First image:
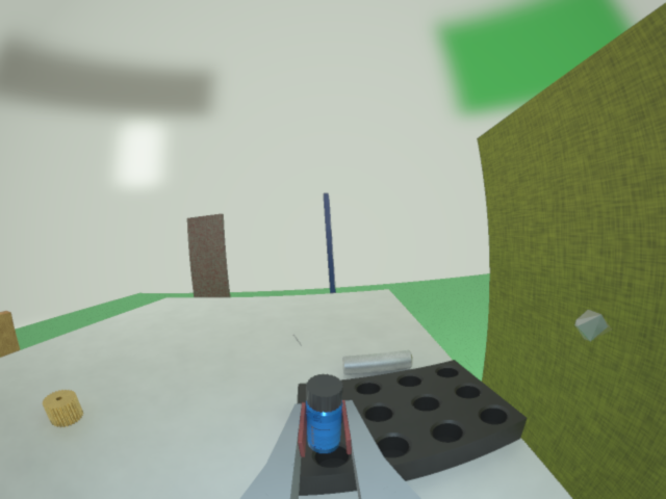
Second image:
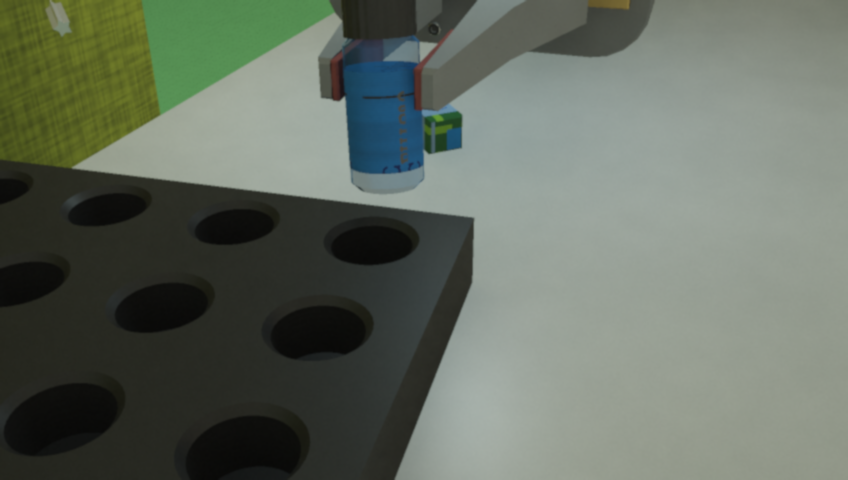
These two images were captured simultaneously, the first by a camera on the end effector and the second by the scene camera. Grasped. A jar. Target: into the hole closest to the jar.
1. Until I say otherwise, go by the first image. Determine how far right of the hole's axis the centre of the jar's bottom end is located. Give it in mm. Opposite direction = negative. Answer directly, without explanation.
-4.2
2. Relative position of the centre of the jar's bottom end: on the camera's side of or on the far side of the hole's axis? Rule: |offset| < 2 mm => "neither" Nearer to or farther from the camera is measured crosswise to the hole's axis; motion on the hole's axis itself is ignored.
camera's side
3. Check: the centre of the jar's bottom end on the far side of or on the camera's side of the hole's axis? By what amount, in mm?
camera's side, 3.7 mm
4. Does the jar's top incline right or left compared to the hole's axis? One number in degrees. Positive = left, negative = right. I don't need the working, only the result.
-5
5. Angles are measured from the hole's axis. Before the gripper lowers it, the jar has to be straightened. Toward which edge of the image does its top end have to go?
Left
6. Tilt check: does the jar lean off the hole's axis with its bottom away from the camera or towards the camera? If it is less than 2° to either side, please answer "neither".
away
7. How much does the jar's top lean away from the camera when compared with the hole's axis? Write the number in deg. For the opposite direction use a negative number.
-10
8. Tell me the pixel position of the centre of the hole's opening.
(331, 454)
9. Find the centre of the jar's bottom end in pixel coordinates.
(323, 442)
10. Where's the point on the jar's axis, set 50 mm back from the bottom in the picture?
(324, 388)
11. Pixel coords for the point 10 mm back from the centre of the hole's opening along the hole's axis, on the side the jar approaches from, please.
(330, 444)
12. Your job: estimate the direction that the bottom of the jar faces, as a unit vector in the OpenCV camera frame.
[-0.03, 0.98, 0.21]
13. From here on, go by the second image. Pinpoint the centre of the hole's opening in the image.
(371, 239)
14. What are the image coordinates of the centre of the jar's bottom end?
(388, 185)
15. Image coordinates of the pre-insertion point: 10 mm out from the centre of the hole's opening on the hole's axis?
(370, 208)
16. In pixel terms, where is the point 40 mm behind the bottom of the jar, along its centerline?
(380, 37)
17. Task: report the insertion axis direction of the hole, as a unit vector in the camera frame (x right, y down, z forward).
[0.01, 0.87, 0.50]
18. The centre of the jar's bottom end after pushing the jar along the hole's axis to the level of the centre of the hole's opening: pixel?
(389, 235)
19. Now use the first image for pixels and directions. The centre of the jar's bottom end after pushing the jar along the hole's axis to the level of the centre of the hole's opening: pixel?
(325, 458)
